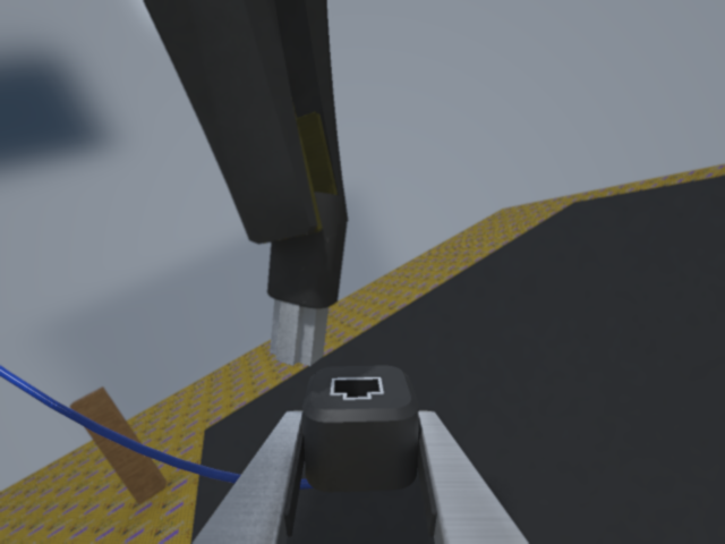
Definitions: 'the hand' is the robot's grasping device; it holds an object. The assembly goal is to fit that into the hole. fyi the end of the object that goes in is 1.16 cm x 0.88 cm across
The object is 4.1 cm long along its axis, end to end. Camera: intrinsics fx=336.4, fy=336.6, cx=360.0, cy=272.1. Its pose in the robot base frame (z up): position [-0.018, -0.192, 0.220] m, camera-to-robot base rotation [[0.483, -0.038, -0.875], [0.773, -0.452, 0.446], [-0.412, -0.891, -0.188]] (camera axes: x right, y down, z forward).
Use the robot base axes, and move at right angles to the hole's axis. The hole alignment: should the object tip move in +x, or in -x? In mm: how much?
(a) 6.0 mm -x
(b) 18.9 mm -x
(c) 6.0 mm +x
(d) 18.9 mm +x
c
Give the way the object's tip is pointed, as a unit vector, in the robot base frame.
[-0.27, -0.45, -0.85]
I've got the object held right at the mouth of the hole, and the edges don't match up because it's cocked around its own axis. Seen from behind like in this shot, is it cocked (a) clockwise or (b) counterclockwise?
a
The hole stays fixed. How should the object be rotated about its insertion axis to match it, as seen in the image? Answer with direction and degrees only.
counterclockwise 24 degrees
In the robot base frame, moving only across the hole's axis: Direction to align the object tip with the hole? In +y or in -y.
+y
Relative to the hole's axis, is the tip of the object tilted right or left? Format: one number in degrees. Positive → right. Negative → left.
-8
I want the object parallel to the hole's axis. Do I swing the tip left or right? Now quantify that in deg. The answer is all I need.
right, 8 degrees
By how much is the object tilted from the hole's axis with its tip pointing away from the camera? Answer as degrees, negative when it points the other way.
1
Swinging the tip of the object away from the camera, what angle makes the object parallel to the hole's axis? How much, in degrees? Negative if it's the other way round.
-1
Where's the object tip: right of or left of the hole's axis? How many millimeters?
left, 15.2 mm
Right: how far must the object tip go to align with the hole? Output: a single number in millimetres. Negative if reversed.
15.2
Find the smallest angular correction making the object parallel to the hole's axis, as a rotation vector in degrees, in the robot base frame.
[6, -4, 0]
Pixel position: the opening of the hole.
(356, 385)
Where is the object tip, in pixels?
(296, 355)
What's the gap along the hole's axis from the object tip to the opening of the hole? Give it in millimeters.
9.3 mm
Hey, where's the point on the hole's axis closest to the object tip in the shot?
(356, 352)
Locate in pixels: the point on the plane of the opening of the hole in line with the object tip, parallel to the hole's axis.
(298, 389)
